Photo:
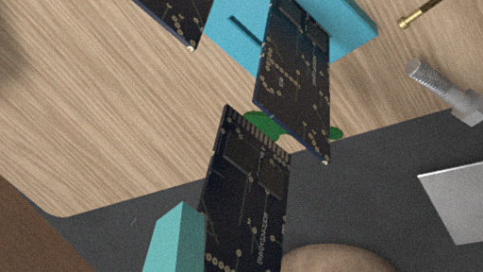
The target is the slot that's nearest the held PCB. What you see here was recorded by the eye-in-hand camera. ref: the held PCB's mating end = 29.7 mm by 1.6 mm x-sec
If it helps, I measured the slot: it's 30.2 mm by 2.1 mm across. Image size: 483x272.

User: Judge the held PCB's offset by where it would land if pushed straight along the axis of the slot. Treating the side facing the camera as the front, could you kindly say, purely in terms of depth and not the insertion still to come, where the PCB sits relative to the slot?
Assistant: Behind it
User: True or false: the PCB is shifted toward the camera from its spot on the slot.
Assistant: False
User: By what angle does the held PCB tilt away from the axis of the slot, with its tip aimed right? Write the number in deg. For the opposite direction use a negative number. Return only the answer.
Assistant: 1
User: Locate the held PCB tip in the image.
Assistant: (258, 130)
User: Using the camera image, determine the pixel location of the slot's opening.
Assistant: (257, 42)
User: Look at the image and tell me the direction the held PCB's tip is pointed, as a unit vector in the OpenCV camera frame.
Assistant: [0.16, -0.57, 0.80]
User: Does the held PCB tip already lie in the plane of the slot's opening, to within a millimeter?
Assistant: no
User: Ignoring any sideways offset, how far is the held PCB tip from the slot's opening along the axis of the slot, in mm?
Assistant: 42 mm
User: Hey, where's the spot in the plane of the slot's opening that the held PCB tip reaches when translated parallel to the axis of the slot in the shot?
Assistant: (271, 51)
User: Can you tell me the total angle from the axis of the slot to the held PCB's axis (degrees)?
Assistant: 1
